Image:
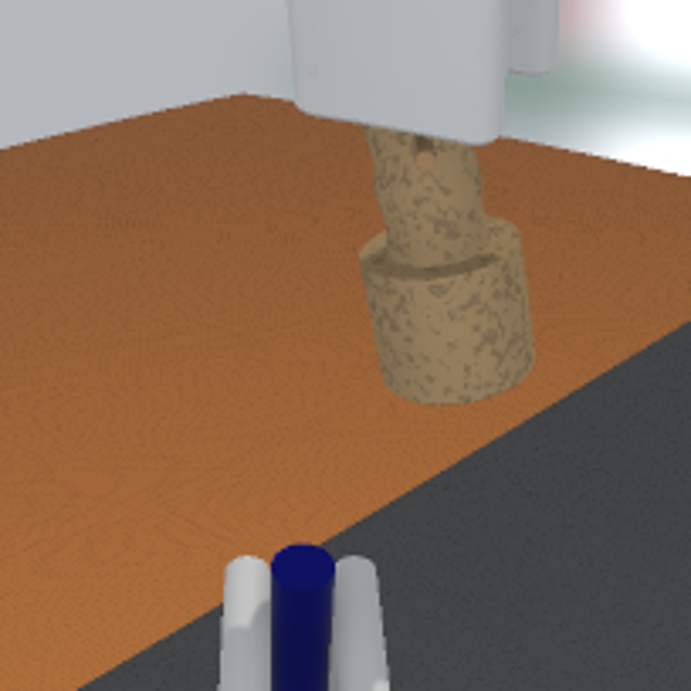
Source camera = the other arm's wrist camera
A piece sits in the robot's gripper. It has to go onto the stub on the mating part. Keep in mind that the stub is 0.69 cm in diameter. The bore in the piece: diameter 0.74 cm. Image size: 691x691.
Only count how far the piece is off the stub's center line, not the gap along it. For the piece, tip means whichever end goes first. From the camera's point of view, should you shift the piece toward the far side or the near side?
The near side
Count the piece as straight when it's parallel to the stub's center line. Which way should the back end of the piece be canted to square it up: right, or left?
It should be canted right.
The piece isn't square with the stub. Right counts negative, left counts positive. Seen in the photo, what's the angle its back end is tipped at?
13°
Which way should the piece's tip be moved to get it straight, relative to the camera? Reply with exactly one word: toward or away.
away
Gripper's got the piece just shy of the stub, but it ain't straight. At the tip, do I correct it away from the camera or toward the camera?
Away
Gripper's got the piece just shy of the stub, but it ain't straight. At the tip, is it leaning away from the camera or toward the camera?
Toward
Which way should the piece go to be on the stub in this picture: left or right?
left
